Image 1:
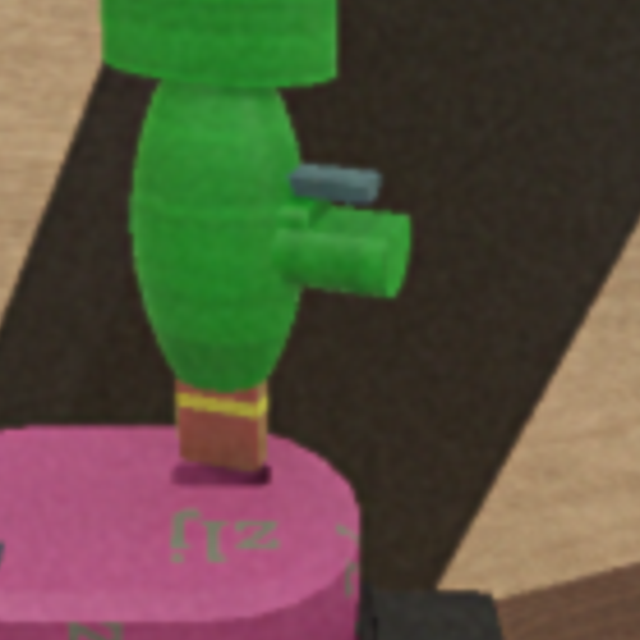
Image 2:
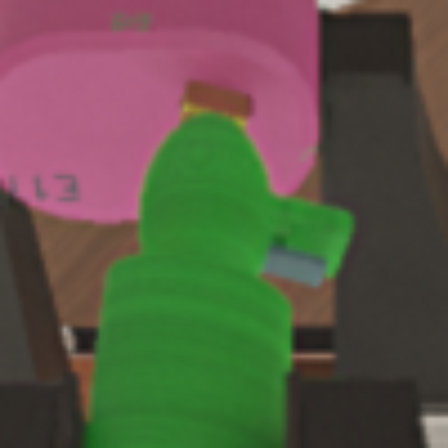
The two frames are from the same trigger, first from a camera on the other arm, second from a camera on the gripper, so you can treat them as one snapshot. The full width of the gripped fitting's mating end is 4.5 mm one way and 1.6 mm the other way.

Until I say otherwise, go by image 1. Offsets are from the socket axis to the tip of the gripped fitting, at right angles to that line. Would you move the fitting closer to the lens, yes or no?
Yes

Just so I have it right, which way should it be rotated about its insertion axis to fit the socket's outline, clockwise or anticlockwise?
Anticlockwise

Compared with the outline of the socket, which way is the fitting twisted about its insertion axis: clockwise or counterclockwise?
It's twisted clockwise.

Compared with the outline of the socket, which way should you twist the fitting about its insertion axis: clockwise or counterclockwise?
Twist it counterclockwise.

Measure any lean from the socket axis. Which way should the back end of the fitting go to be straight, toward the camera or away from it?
Toward the camera, by 3.5°.

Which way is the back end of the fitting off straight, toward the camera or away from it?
Away from the camera, by 3.5°.

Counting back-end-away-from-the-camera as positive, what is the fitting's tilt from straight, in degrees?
3.5 degrees
